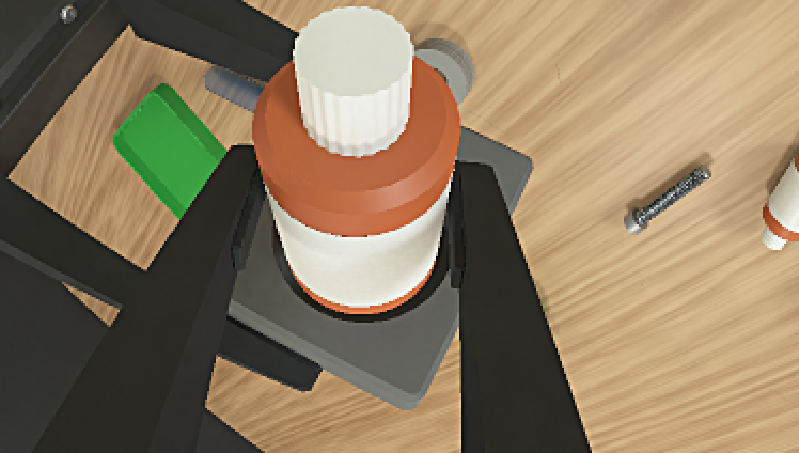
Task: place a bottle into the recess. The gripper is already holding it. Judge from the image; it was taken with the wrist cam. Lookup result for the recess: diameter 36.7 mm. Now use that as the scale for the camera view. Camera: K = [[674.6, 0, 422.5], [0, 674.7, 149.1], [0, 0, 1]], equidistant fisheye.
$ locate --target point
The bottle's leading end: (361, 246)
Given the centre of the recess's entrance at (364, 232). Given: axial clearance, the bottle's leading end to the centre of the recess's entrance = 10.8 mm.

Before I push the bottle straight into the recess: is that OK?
No. Swing the bottle's tail end 3.8° nearer to the camera, pivoting on its leading end. Shift the bottle 0.0069 m further from the camera. Then slide it straight in.
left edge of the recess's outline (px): (272, 231)
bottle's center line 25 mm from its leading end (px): (358, 178)
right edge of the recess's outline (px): (455, 233)
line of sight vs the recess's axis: 21.2°
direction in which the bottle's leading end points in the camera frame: [-0.06, 0.53, 0.85]
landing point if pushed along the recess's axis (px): (361, 265)
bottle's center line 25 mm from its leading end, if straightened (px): (362, 188)
